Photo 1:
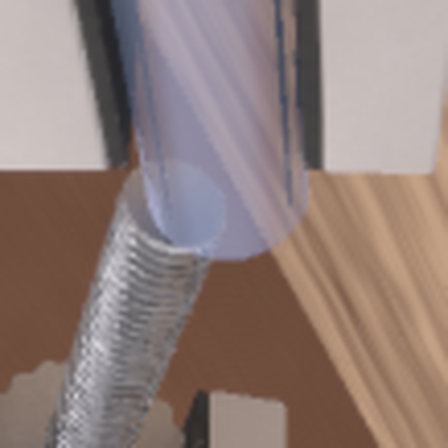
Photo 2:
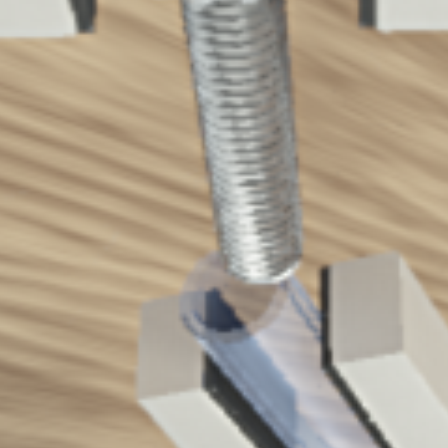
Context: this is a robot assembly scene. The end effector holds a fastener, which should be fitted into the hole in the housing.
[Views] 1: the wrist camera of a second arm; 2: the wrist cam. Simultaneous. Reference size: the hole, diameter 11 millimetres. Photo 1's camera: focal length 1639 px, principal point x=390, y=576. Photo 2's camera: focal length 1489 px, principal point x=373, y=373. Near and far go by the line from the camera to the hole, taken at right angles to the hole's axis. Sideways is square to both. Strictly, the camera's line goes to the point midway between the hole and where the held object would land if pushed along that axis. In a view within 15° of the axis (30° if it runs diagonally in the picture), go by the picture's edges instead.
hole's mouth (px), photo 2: x=234, y=291
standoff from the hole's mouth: 4.1 mm
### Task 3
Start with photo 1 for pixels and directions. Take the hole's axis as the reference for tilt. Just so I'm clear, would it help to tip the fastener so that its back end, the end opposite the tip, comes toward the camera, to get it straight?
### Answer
Yes
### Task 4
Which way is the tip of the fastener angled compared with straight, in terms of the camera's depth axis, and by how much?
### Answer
Toward the camera, 5°
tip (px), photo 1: x=175, y=203
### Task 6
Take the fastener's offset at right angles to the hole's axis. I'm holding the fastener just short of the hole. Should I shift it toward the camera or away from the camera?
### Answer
I should shift it toward the camera.
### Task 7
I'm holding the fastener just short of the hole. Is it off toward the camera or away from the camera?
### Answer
It's off away from the camera.
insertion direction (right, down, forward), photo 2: [0.30, 0.46, 0.83]
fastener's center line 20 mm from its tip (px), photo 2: x=248, y=137
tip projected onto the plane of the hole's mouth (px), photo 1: x=171, y=174
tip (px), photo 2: x=261, y=251
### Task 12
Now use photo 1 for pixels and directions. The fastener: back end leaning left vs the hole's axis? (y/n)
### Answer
yes
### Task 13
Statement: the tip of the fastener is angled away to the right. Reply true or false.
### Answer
true
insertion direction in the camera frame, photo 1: [0.02, -0.42, -0.91]
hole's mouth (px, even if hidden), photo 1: x=228, y=192
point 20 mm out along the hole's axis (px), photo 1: x=243, y=321
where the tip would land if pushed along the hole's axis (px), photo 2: x=274, y=269
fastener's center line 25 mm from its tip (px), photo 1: x=125, y=341
